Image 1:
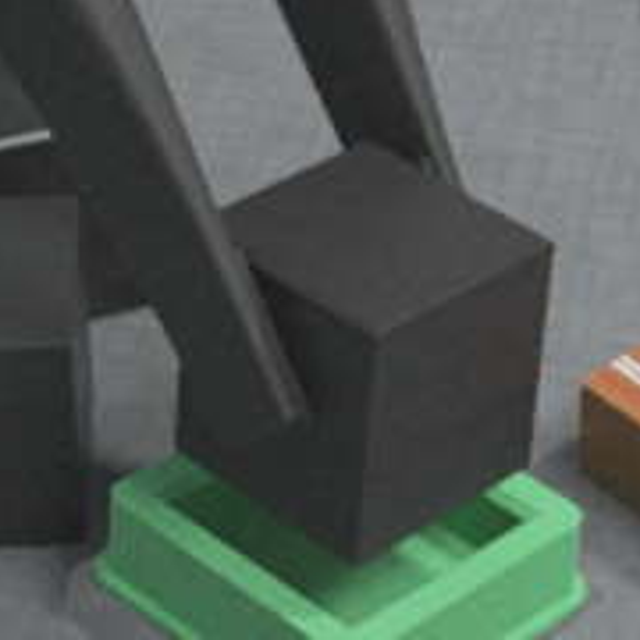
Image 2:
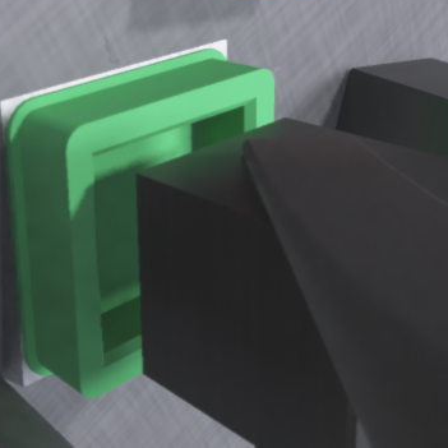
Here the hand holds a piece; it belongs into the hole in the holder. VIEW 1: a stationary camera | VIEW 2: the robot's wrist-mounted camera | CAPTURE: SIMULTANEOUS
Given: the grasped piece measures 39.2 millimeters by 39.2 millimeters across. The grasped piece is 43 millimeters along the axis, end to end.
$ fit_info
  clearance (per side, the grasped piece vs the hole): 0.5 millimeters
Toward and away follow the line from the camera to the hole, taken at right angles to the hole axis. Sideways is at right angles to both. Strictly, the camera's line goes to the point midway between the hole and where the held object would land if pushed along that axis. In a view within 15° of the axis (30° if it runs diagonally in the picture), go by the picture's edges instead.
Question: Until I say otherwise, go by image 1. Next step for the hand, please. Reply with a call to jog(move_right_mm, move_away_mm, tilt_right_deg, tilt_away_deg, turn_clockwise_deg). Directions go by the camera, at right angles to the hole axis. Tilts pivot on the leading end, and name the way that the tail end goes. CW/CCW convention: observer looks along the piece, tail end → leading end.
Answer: jog(-0.2, -0.1, 0, 0, 0)
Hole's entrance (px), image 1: (347, 503)
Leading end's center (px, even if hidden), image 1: (351, 462)
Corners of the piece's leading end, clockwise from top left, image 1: (182, 454), (348, 366), (520, 471), (355, 569)
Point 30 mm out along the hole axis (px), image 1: (360, 342)
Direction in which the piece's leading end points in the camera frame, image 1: [-0.07, 0.91, 0.41]
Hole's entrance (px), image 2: (182, 228)
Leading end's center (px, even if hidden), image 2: (212, 240)
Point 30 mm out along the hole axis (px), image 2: (315, 285)
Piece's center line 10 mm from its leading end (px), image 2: (255, 258)
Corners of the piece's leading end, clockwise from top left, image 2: (136, 174), (277, 122), (274, 293), (142, 364)
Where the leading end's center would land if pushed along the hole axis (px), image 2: (182, 227)
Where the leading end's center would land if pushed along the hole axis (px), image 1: (348, 503)
